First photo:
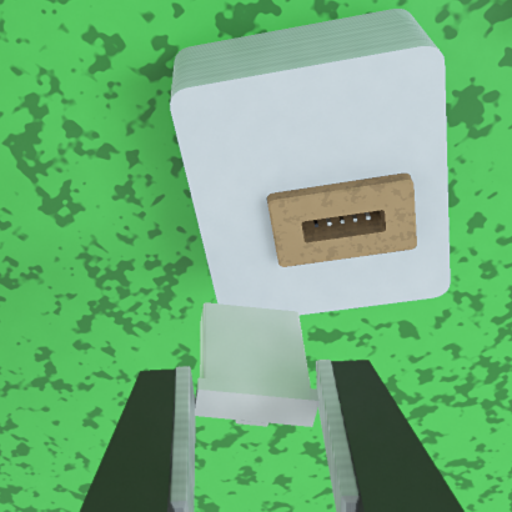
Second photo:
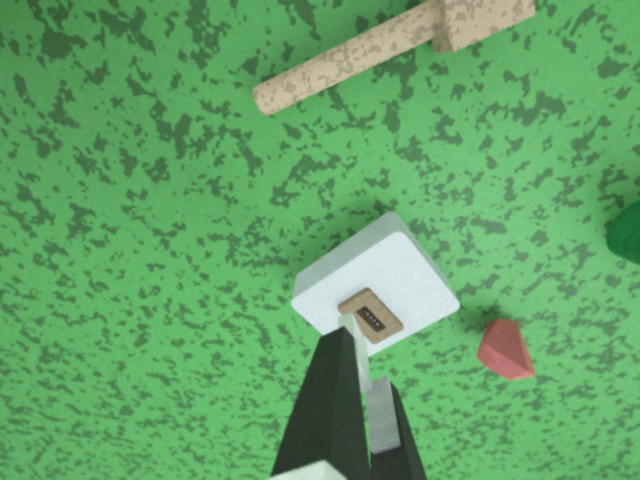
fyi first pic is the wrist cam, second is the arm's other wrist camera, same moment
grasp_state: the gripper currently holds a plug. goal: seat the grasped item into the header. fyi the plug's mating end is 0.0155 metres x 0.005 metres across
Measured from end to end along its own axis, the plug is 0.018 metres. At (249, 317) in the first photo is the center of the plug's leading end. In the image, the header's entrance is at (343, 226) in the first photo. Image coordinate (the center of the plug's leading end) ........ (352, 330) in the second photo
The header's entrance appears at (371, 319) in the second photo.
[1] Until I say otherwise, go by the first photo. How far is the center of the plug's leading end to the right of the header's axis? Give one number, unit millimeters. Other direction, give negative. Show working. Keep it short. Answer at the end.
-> Leading end at (249, 317), header at (343, 226)
Gap along the axis ≈ 23.9 mm
Pushed straight in, it lands at (242, 227)
Its miss has a component of 100.3 px to the left
Scale that way ≈ 5.22 px/mm
Offset = 100.3 / 5.22 = 19.2 mm
Answer: -19.2
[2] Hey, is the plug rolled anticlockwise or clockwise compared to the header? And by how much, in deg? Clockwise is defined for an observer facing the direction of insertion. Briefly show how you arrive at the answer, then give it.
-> Across its leading end, its midline runs from (201, 312) to (296, 321)
Matched to the header, that would run from (202, 323) to (296, 310)
So it's rolled about 17° clockwise
Answer: clockwise, 17°
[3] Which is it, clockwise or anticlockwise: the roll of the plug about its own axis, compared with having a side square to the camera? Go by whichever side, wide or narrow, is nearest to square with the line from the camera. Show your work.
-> Across its leading end, its midline runs from (201, 312) to (296, 321)
Square to the camera, that would run from (201, 319) to (296, 314)
So it's rolled about 12° clockwise
Answer: clockwise
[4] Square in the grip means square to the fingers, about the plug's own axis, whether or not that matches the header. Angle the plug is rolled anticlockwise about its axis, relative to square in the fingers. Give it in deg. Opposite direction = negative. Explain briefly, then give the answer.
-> Across its leading end, its midline runs from (201, 312) to (296, 321)
Square in the fingers, that would run from (201, 319) to (296, 314)
So it's rolled about 12° clockwise
Answer: -12
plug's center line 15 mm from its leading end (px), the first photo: (254, 392)
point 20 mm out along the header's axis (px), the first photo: (365, 299)
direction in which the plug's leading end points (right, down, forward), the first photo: [0.04, -0.49, 0.87]
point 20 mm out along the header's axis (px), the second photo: (376, 356)
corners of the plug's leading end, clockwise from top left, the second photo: (337, 315), (351, 311), (366, 343), (353, 347)
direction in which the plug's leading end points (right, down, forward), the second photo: [0.04, -0.49, 0.87]
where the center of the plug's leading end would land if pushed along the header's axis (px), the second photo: (350, 287)
